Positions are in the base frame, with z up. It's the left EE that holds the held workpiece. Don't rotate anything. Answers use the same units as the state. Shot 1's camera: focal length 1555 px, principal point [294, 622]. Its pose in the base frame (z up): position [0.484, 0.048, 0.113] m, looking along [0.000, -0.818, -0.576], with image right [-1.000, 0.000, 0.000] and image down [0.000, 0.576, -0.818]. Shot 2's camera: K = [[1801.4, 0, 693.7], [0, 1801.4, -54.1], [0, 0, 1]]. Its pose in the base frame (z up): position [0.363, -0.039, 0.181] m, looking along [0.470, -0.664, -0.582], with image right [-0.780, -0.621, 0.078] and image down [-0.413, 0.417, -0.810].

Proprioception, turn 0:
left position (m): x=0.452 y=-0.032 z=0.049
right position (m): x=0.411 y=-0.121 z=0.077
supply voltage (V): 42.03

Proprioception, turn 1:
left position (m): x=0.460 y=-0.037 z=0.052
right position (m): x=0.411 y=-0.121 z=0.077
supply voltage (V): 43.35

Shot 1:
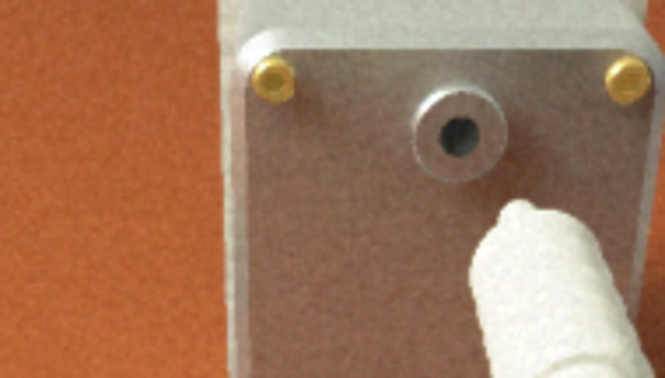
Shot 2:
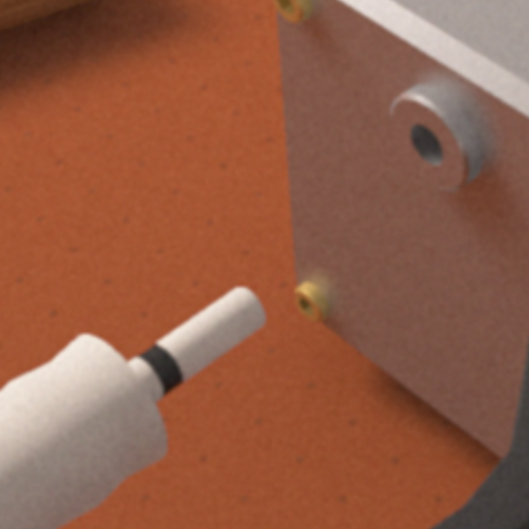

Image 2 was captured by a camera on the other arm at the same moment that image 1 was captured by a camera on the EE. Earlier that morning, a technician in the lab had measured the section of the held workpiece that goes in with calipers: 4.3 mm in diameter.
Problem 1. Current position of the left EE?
x=0.460 y=-0.037 z=0.052
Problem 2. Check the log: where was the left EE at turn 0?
x=0.452 y=-0.032 z=0.049
